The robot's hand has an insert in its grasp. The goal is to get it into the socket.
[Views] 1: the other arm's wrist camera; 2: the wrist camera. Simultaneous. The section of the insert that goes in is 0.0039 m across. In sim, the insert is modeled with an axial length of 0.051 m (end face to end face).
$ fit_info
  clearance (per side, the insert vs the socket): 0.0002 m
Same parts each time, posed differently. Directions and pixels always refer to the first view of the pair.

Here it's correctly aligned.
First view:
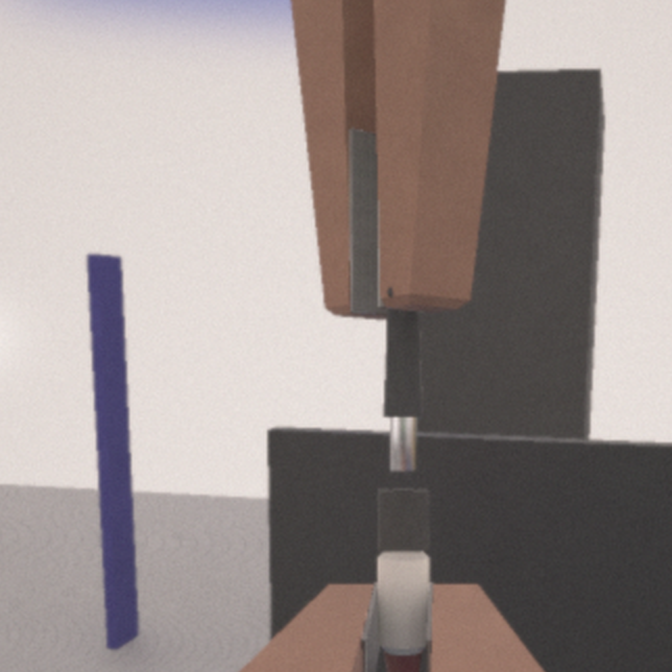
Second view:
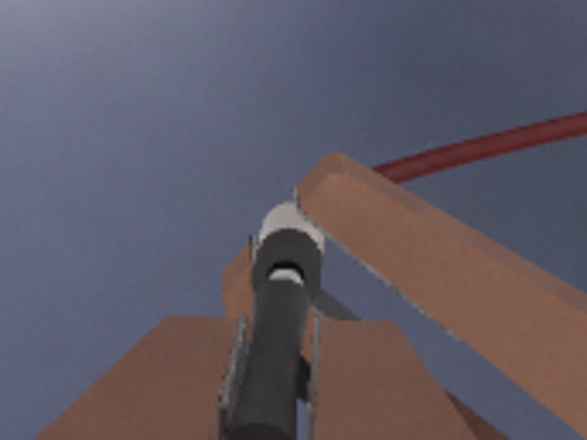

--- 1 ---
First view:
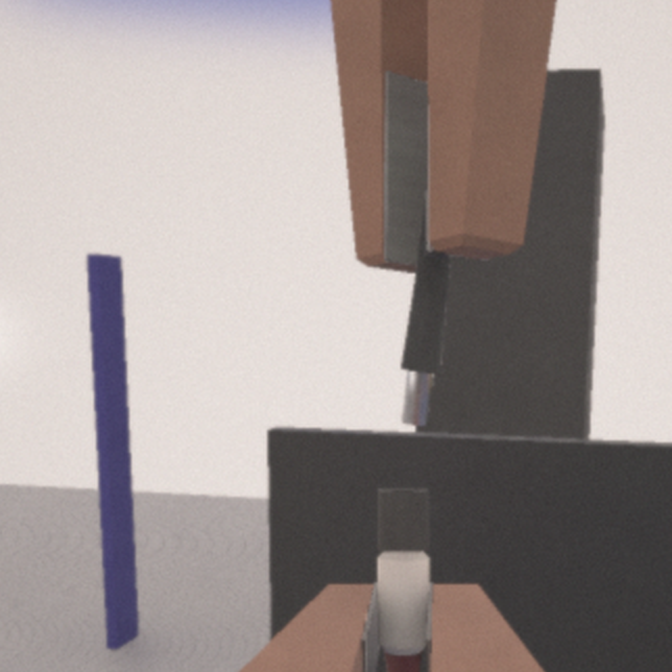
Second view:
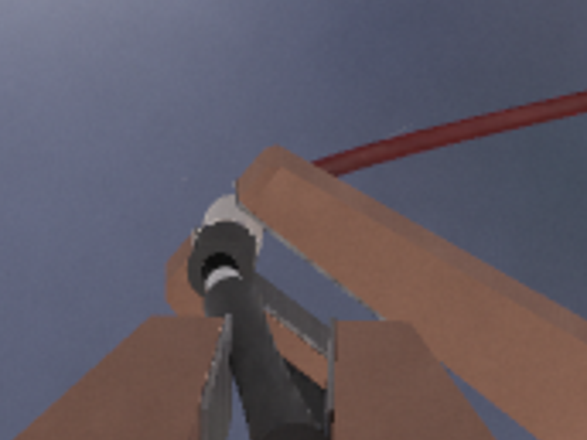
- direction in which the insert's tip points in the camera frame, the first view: [-0.12, 0.97, 0.20]
